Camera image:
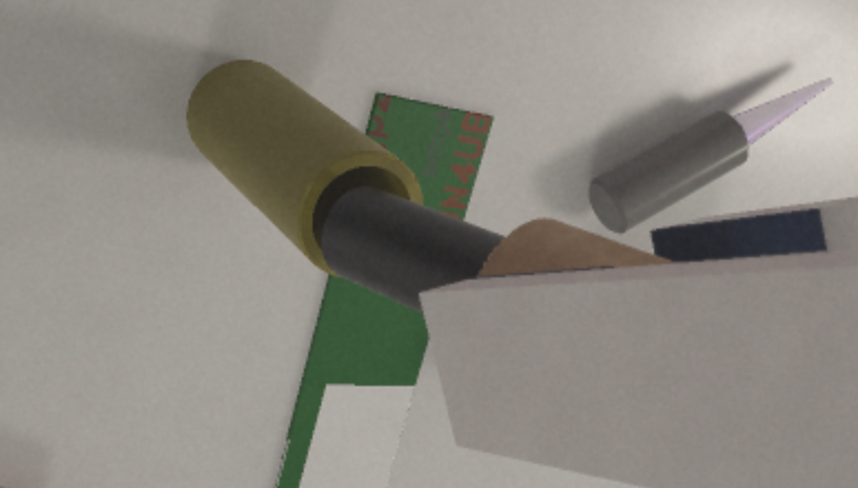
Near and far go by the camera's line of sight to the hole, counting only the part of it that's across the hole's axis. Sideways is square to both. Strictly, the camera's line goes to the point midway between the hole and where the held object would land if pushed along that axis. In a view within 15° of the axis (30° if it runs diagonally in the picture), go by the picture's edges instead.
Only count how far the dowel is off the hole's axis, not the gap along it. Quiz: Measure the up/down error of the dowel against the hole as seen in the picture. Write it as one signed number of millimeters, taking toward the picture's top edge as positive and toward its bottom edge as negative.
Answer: -2 mm
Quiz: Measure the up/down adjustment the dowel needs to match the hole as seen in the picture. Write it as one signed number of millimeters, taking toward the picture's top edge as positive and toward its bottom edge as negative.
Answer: +2 mm
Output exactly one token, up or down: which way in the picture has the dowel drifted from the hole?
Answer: down
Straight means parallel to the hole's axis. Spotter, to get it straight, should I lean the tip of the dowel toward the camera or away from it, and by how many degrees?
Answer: Away from the camera, 11°
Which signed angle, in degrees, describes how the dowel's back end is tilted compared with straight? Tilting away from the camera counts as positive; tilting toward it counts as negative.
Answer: +11°
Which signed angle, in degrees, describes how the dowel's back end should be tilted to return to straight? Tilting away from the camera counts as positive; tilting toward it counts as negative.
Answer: -11°
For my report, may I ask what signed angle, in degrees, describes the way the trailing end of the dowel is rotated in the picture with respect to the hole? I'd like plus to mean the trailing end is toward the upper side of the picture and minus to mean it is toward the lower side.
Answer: +13°
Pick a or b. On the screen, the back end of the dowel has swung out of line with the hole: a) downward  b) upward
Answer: b
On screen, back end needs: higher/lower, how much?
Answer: Lower, 13°
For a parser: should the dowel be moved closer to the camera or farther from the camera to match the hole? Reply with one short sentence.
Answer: It should be moved farther from the camera.
